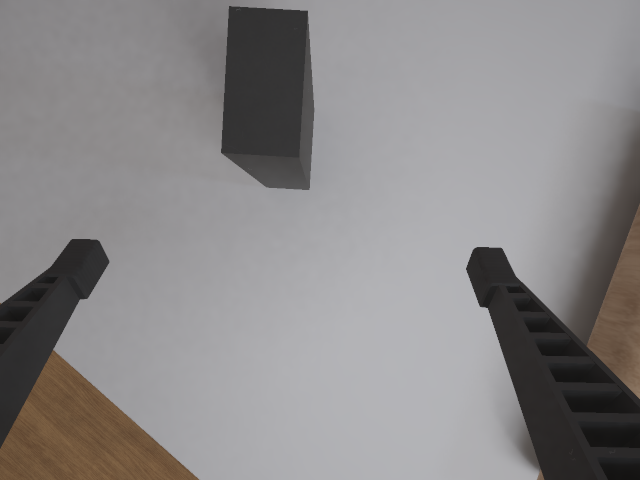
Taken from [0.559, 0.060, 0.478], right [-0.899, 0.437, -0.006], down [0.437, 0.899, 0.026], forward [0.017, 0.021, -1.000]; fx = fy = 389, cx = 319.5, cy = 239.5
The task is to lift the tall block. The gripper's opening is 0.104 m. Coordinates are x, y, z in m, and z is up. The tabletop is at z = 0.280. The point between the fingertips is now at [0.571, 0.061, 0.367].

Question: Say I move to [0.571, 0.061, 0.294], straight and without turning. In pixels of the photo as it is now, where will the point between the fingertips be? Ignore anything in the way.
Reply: [300, 244]

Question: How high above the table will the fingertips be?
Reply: 0.014 m

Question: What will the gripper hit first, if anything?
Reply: Nothing
